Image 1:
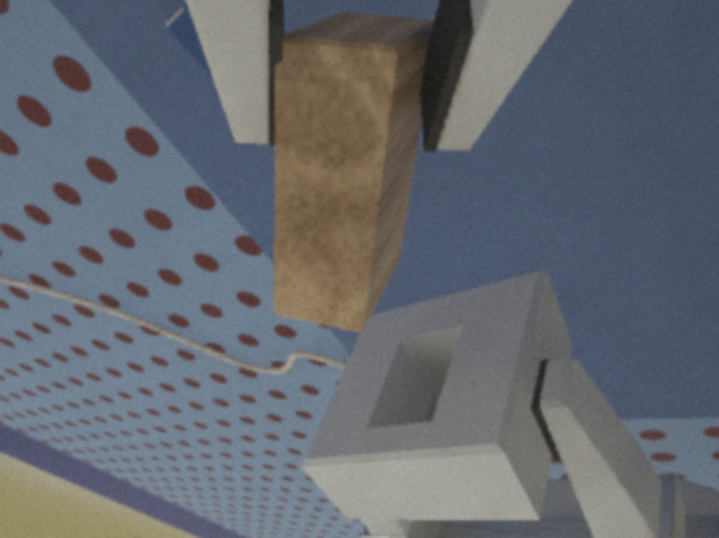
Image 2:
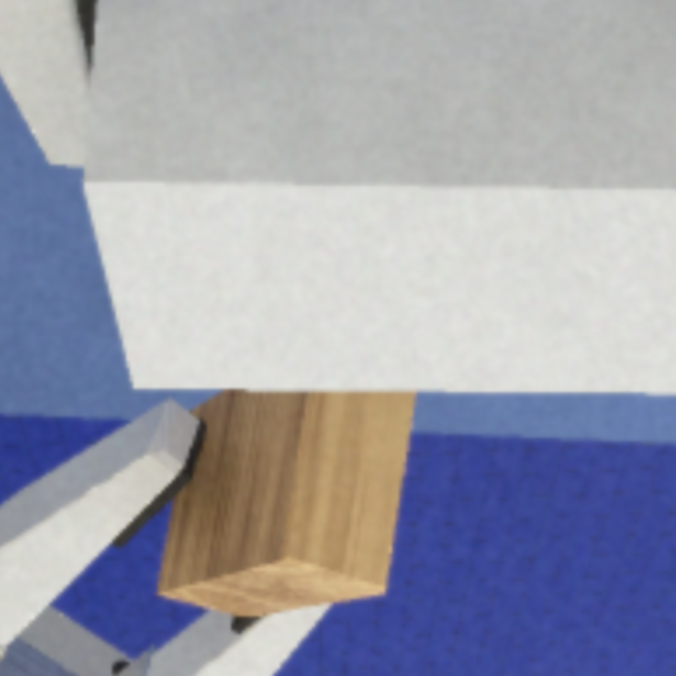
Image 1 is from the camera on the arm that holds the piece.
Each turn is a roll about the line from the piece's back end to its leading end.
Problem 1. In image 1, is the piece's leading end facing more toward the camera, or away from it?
Away
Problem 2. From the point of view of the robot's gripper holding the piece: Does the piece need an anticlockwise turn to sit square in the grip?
Yes
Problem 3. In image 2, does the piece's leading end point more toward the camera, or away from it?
Toward
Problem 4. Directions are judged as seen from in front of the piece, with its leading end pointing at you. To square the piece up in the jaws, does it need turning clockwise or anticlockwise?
Clockwise
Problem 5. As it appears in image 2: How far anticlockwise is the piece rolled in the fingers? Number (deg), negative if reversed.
20
